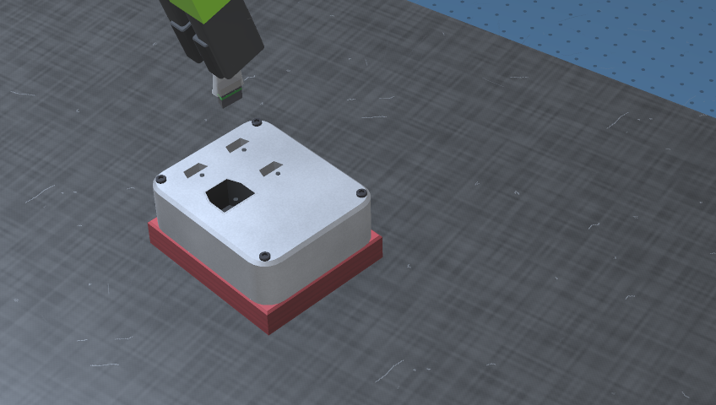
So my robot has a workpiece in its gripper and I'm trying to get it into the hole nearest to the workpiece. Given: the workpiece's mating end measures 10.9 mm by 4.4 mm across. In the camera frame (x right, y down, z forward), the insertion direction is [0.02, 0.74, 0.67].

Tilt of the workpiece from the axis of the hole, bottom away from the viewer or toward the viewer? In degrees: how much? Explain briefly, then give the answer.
If it were straight, the workpiece would be seen about 52° from end-on
It's seen about 53° from end-on
Its upper end leans 53 - 52 = 1° away from the viewer, so its bottom points toward the viewer
=> Toward, 1°

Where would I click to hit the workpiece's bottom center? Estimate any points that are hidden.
[229, 101]

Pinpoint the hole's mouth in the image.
[236, 144]

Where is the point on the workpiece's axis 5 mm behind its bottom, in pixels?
[228, 91]

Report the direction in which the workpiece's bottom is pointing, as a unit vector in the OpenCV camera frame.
[0.03, 0.76, 0.65]

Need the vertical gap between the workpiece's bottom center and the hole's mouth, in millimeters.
24.8 mm

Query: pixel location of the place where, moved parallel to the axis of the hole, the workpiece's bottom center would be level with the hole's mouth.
[233, 146]

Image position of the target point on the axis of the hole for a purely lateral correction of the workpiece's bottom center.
[232, 99]
